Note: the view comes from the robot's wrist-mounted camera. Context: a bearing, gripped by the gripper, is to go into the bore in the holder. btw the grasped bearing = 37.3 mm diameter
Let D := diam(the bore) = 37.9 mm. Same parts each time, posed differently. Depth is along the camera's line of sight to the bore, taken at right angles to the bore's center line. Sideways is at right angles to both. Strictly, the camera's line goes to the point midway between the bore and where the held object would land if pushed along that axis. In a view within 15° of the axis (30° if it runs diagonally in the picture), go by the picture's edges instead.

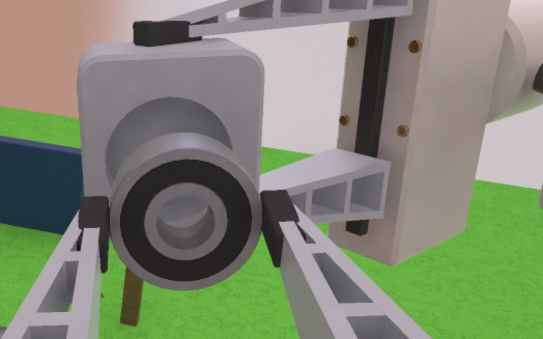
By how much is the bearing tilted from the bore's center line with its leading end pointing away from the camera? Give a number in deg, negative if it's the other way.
+2
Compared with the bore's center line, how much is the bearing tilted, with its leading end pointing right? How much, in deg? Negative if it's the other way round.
+3
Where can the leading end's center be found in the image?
(181, 202)
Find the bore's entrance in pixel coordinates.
(169, 161)
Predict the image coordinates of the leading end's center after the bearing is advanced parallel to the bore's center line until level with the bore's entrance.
(171, 174)
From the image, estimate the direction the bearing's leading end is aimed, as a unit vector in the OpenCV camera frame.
[0.00, -0.40, 0.92]

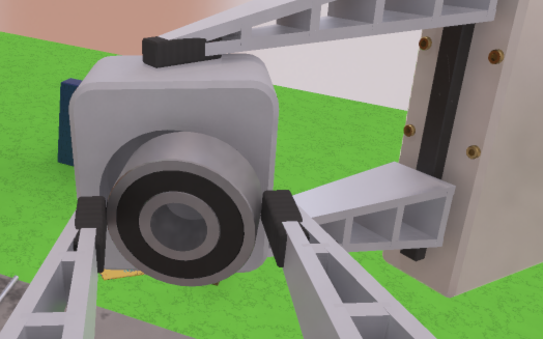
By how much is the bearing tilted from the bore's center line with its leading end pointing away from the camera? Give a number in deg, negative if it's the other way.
-8
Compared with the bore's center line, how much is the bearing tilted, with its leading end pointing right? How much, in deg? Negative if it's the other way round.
+9
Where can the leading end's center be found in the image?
(189, 197)
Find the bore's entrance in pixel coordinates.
(168, 197)
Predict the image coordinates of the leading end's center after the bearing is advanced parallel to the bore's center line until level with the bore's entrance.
(190, 189)
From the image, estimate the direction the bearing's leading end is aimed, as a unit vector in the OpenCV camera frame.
[0.27, -0.57, 0.78]

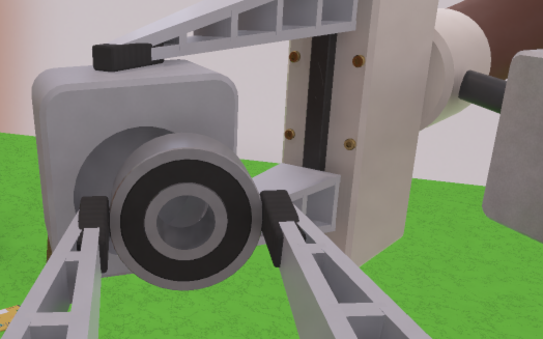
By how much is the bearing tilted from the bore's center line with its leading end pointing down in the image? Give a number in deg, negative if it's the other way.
0
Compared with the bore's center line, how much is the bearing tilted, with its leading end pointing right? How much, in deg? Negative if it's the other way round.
+13
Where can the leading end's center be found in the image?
(181, 202)
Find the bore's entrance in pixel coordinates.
(142, 195)
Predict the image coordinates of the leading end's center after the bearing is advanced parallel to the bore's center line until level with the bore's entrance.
(171, 190)
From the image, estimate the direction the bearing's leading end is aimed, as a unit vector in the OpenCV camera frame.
[0.00, -0.40, 0.92]

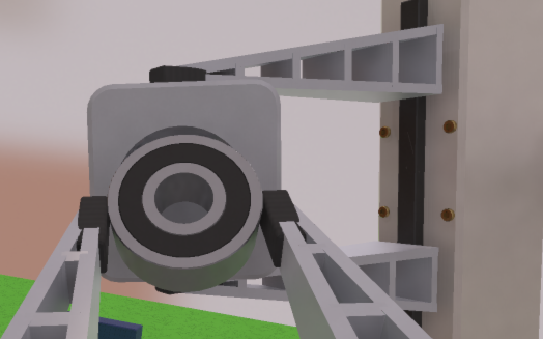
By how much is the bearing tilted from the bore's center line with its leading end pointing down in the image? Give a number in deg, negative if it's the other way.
+33
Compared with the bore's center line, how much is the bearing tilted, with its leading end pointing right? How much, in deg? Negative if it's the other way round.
+3
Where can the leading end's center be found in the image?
(184, 225)
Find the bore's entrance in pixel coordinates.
(181, 195)
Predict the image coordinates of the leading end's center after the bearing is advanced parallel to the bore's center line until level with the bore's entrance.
(182, 221)
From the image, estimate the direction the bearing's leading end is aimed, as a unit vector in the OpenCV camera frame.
[0.09, 0.45, 0.89]

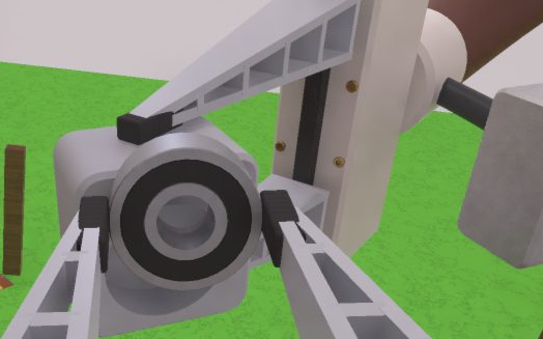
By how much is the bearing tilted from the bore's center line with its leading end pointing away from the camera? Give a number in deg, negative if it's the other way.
+15
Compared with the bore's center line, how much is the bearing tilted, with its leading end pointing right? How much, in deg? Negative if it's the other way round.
+10
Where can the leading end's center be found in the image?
(181, 202)
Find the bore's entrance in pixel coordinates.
(167, 262)
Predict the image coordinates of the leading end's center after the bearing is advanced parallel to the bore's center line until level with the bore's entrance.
(172, 190)
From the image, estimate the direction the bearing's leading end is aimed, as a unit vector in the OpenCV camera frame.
[0.00, -0.40, 0.92]

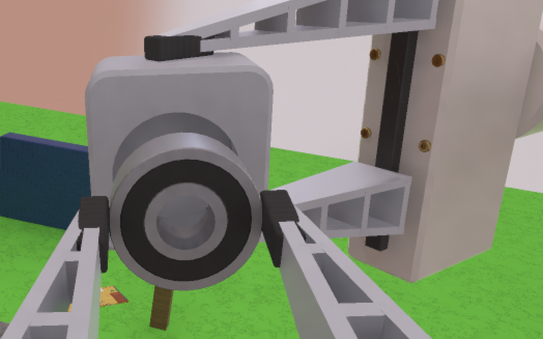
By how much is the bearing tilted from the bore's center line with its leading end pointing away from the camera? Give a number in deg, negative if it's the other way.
0
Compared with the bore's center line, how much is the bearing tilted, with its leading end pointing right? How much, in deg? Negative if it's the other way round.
0
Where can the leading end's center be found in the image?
(181, 202)
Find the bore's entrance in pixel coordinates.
(176, 176)
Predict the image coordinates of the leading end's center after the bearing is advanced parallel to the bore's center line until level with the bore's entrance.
(176, 176)
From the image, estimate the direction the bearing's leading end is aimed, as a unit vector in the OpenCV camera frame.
[0.00, -0.40, 0.92]

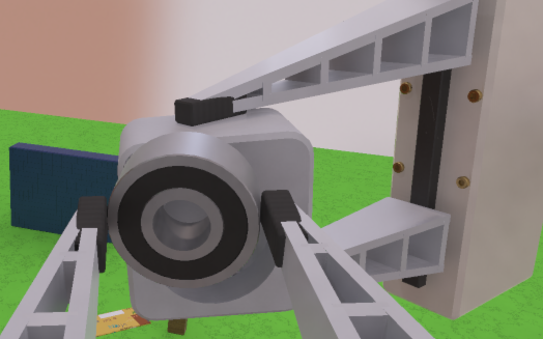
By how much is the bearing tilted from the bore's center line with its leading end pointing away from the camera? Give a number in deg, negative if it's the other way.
-4
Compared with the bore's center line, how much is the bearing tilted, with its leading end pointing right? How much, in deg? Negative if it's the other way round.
+12
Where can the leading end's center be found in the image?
(187, 199)
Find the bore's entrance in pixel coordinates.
(214, 245)
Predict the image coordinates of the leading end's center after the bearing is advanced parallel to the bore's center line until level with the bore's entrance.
(185, 188)
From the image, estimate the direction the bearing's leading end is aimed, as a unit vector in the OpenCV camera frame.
[0.18, -0.51, 0.84]
